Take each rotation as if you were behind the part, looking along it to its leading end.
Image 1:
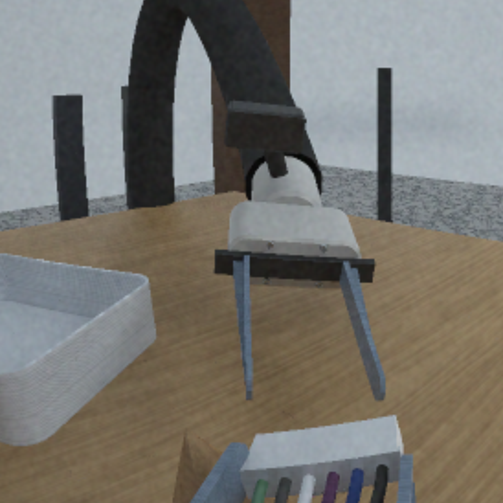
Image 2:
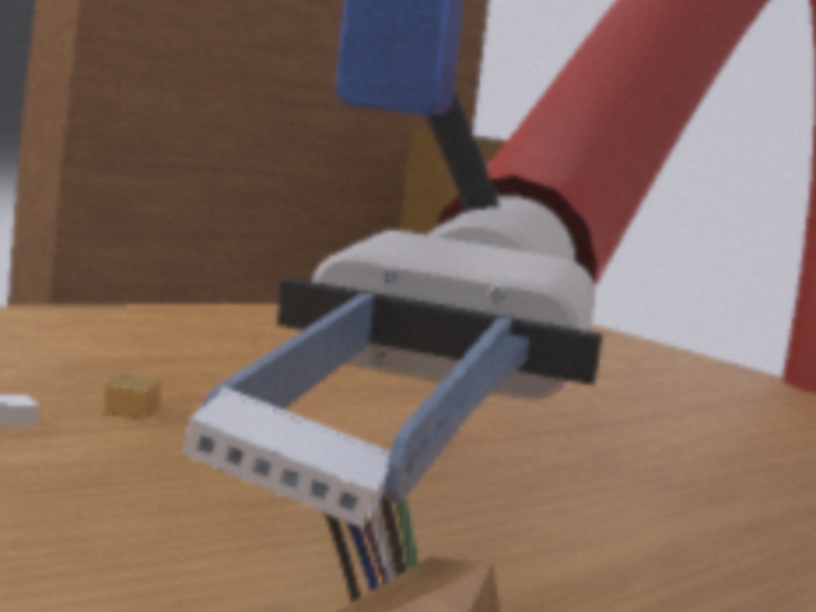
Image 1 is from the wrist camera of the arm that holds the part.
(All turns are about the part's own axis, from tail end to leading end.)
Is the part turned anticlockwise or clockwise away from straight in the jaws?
anticlockwise
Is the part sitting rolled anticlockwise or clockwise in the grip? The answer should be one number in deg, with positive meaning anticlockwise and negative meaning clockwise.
11
